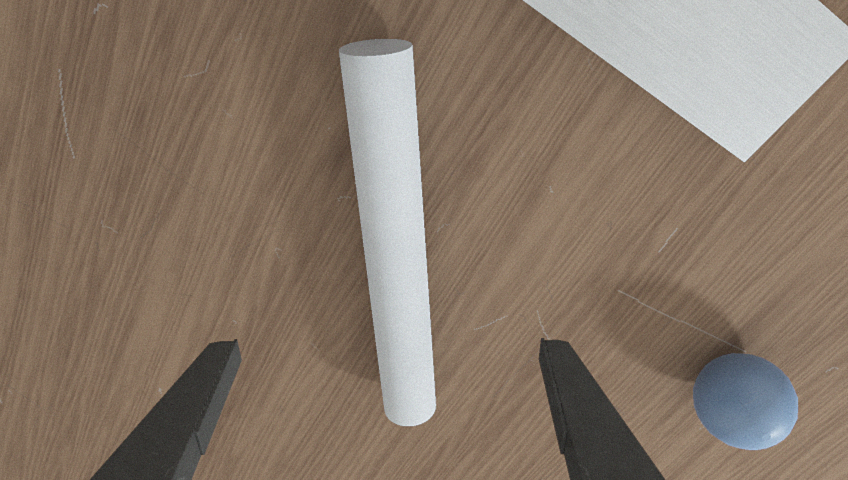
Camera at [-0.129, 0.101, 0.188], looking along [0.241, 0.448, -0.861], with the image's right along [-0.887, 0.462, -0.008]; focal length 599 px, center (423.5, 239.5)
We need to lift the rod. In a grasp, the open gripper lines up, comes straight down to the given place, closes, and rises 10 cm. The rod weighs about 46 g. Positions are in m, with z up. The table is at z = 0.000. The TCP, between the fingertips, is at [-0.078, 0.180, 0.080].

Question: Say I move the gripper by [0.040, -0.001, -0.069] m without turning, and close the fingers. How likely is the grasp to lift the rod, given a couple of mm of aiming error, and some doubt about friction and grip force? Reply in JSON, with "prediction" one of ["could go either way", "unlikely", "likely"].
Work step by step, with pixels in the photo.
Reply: Open fingertips: [198, 254] and [398, 253]
Their height above the table: 0.011 m
Way in: a finger hits the rod at [398, 276].
Answer: {"prediction": "unlikely"}
